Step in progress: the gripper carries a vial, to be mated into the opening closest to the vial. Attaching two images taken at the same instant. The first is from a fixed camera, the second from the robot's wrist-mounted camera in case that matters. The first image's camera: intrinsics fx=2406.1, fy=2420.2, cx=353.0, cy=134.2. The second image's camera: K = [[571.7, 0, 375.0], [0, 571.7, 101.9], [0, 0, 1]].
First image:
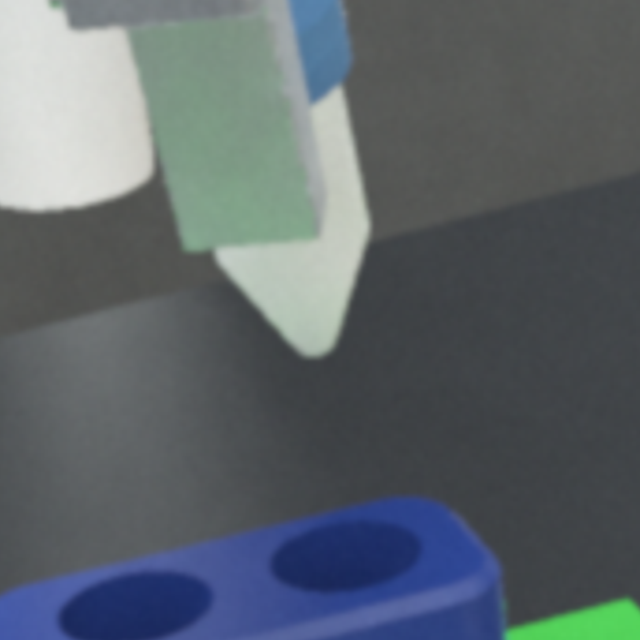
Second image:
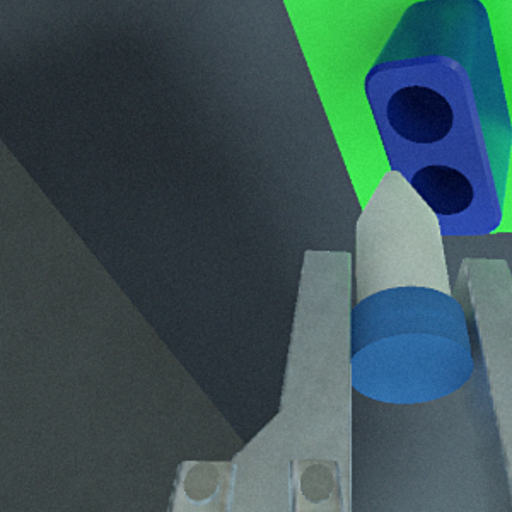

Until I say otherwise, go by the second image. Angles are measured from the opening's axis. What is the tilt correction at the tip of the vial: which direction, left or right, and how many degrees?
Right, 18°
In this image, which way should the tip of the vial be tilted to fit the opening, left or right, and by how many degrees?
Right, 18 degrees
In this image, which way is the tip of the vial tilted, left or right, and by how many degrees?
Left, 18 degrees
